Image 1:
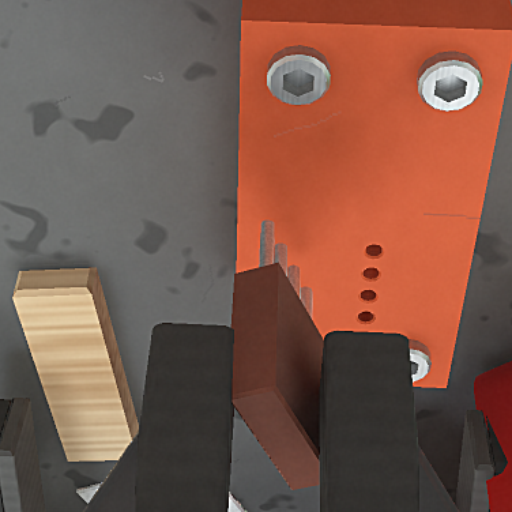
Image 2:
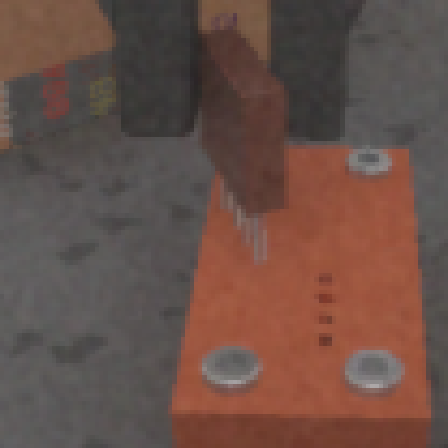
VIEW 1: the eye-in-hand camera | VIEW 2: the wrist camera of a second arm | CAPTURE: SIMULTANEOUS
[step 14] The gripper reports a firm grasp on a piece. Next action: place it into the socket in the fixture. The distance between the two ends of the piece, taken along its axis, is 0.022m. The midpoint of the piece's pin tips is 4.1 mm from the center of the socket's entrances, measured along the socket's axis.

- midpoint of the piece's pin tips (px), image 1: x=287, y=258
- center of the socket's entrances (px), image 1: x=369, y=285
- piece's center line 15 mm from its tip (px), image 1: x=284, y=377
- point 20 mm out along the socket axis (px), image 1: x=378, y=439
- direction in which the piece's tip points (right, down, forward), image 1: [0.05, -0.65, 0.76]
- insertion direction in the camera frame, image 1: [0.05, -0.63, 0.78]
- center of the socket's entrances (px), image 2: x=325, y=307
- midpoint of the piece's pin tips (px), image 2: x=243, y=233
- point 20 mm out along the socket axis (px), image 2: x=328, y=148
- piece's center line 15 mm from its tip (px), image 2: x=240, y=117
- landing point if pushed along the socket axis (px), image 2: x=244, y=262
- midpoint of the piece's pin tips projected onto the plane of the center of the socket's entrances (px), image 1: x=287, y=230
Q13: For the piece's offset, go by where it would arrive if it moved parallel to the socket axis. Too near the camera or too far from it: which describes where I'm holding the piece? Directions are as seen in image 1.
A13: Too near the camera.
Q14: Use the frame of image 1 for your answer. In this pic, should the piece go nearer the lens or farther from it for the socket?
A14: Farther
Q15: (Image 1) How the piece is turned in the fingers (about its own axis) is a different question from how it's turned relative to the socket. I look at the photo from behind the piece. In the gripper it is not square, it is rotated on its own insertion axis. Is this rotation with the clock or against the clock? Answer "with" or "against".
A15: against
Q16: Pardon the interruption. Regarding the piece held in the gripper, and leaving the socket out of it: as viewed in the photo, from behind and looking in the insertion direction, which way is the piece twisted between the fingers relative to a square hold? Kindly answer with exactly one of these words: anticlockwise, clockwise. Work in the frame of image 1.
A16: anticlockwise
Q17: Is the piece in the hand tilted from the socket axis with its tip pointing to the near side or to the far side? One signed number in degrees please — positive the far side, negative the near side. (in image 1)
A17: -1.2
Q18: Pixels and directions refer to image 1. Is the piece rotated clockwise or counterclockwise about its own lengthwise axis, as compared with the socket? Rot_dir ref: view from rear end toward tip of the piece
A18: counterclockwise
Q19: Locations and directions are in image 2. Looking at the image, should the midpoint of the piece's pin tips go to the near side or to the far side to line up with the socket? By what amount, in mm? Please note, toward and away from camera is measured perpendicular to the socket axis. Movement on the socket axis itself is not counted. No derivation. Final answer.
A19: near side, 8.3 mm
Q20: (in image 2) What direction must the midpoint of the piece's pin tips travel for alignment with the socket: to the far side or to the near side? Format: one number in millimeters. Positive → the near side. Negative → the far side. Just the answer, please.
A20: 8.3
